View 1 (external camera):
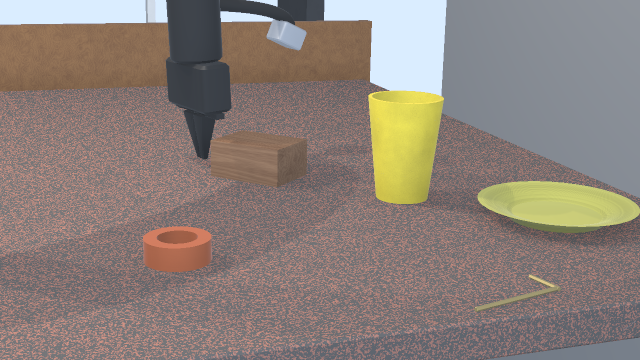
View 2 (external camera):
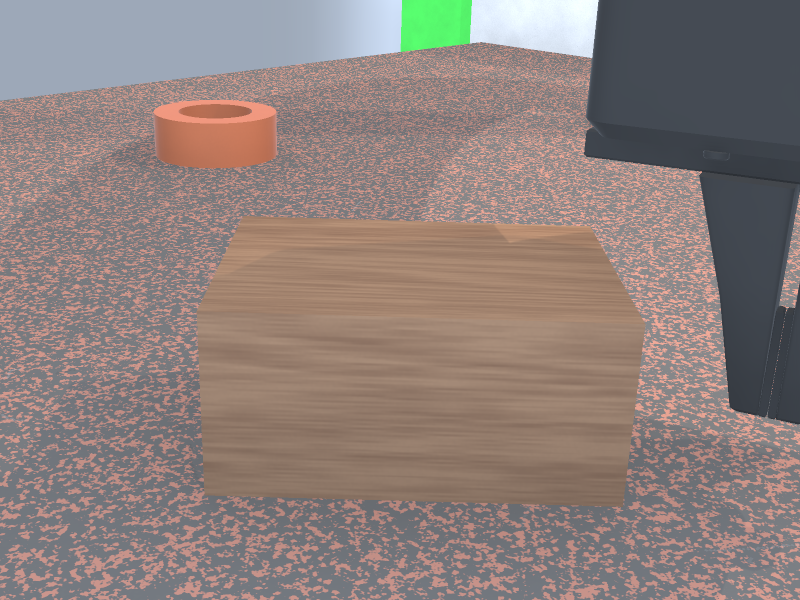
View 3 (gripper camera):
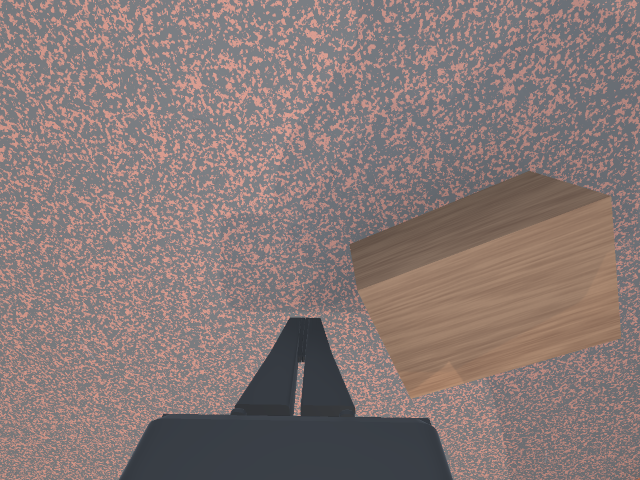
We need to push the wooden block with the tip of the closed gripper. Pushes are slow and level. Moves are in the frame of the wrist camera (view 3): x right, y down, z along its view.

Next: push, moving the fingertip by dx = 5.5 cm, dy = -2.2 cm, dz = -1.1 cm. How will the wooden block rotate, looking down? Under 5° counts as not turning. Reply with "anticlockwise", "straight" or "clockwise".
straight
